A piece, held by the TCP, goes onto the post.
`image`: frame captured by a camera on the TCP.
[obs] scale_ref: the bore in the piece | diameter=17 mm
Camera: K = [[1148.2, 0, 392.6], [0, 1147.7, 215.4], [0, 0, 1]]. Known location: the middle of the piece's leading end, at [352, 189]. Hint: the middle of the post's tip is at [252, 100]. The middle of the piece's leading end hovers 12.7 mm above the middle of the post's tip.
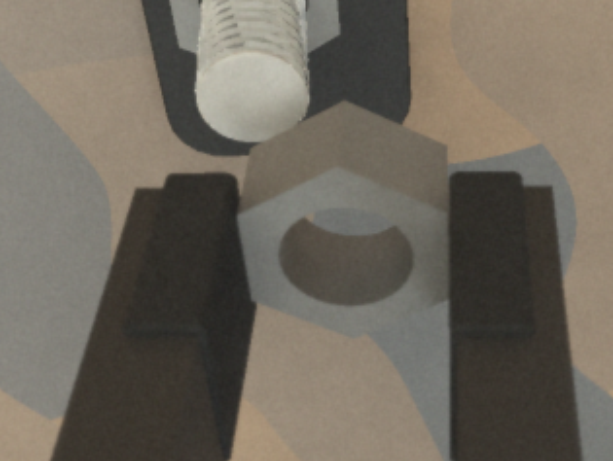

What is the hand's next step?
Swing the piece's back end 7 degrees right, pivoting on its leading end. Shift the piece 13.1 mm left and 5.8 mm to the near side. Then guide it straight on.
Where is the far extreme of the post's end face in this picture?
[255, 141]
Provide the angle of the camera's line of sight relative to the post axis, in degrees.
36 degrees
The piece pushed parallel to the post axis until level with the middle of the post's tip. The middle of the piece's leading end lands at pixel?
[347, 130]
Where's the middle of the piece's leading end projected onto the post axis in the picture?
[251, 158]
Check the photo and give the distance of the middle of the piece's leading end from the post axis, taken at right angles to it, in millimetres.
14.4 mm
